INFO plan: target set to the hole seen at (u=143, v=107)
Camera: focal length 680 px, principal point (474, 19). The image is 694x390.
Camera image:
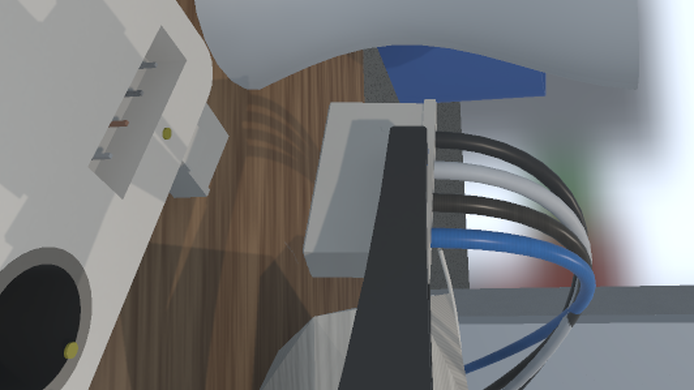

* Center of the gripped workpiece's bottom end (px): (320, 184)
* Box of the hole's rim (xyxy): [87, 24, 186, 199]
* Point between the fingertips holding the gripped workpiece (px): (412, 167)
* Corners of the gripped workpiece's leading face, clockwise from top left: (329, 102), (335, 131), (310, 277), (301, 251)
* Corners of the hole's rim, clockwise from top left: (161, 24), (186, 60), (122, 199), (87, 166)
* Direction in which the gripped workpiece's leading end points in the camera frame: [-1.00, -0.01, -0.02]
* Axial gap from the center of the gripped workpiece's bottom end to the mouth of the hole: 26.2 mm
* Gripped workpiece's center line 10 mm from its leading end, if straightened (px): (379, 182)

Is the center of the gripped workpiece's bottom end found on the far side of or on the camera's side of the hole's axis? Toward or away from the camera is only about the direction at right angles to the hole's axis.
Far side

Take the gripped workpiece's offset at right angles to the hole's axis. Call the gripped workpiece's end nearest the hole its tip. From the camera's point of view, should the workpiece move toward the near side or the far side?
Toward the near side.

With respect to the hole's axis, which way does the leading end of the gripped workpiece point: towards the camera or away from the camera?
Towards

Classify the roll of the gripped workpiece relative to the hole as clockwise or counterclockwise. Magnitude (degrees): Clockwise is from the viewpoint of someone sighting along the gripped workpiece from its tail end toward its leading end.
0°

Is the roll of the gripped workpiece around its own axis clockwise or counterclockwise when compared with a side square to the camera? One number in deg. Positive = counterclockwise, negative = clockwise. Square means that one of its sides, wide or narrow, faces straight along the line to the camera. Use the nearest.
-31
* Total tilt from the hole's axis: 12°
